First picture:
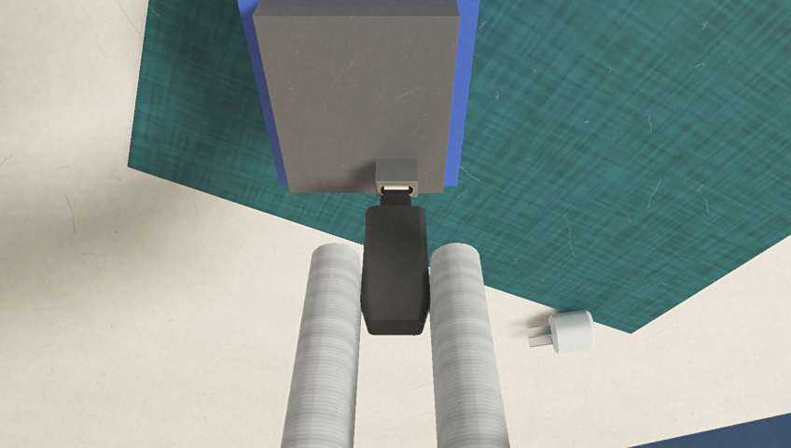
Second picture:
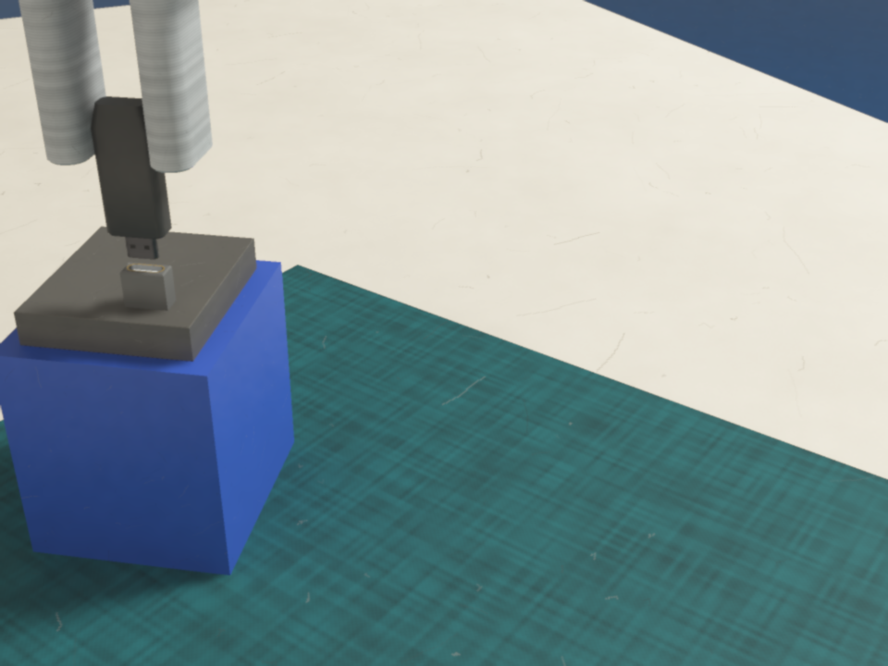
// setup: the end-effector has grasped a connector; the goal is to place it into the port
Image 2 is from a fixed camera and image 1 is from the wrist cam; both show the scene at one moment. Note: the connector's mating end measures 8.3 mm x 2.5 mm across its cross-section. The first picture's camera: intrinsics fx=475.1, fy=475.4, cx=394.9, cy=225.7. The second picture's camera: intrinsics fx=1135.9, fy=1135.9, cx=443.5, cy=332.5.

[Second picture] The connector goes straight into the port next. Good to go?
Yes. It's lined up and straight, so push it straight in.
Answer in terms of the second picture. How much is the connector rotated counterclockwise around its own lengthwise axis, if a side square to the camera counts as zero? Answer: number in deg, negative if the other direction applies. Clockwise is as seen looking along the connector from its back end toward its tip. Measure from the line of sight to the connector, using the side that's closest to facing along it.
-26
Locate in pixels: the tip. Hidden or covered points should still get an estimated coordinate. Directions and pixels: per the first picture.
(395, 197)
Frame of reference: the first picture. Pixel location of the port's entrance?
(396, 190)
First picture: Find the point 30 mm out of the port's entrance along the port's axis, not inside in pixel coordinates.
(396, 277)
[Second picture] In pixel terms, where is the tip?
(143, 256)
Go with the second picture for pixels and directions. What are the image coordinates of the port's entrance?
(145, 268)
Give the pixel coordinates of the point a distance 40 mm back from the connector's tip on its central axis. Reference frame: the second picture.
(121, 102)
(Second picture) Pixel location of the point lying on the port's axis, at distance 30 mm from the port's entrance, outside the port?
(130, 155)
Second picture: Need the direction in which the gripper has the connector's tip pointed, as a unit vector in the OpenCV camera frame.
[0.00, 0.86, 0.50]
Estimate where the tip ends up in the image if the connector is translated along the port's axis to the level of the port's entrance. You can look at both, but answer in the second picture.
(145, 267)
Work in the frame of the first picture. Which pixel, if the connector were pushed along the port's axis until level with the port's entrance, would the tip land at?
(395, 189)
